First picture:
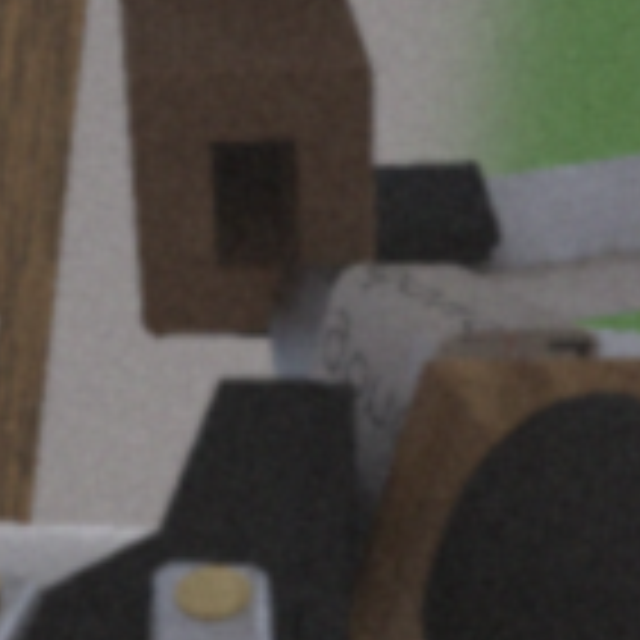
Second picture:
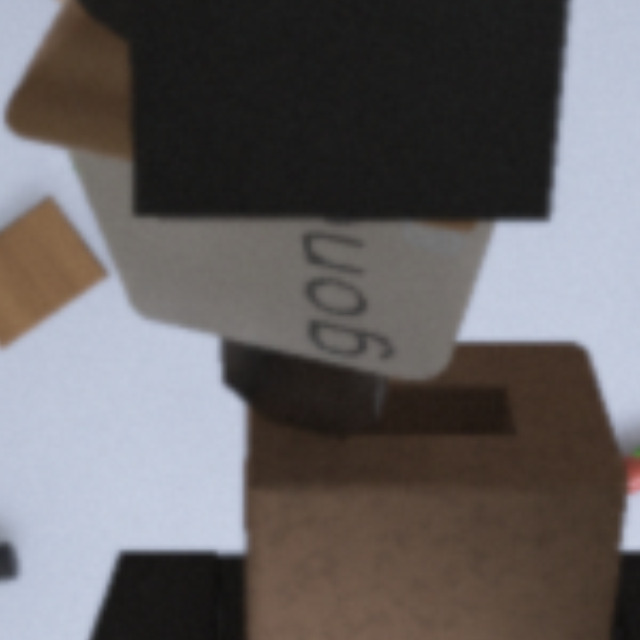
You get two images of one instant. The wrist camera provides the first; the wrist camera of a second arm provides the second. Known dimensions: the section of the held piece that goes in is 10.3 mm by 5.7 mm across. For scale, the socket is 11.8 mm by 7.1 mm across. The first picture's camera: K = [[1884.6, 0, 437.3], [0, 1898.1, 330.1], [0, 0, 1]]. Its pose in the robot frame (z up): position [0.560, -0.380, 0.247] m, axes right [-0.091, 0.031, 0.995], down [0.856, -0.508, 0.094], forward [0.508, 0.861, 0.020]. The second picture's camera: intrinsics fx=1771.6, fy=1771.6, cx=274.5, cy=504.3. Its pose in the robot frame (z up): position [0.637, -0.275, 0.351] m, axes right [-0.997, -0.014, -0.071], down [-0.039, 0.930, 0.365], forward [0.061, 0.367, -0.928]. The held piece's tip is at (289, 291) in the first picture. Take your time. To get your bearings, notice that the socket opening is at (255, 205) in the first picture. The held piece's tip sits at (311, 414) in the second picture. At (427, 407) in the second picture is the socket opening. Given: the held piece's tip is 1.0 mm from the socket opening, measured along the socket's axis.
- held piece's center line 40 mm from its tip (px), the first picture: (555, 545)
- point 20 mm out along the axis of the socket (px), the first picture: (277, 327)
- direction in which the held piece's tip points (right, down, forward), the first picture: [-0.54, -0.47, 0.70]
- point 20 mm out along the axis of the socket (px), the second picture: (442, 132)
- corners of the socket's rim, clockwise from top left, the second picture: (340, 382), (506, 382), (518, 433), (343, 433)
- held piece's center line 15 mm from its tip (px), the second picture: (309, 265)
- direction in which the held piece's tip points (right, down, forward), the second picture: [0.03, 0.56, 0.83]
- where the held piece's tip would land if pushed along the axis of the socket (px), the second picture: (311, 426)
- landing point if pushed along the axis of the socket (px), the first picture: (288, 286)

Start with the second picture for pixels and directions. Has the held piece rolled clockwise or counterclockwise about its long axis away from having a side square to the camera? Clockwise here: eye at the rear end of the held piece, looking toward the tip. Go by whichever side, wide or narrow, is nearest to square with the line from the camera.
clockwise

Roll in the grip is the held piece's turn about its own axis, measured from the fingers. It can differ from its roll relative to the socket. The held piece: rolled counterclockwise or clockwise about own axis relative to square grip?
clockwise

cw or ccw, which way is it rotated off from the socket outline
cw

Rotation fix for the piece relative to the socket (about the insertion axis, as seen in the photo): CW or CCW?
CCW

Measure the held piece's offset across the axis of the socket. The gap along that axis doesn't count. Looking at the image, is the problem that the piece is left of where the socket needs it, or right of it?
It's left of it.

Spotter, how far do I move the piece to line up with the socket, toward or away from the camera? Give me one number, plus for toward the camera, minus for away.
-3.1 mm

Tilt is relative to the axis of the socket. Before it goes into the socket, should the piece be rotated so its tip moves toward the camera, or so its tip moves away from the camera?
It should be rotated so its tip moves toward the camera.

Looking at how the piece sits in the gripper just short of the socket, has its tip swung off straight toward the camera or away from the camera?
Its tip has swung 23° away from the camera.

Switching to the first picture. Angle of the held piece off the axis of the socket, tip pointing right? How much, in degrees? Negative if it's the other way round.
-22

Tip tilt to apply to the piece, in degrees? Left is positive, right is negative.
-22°
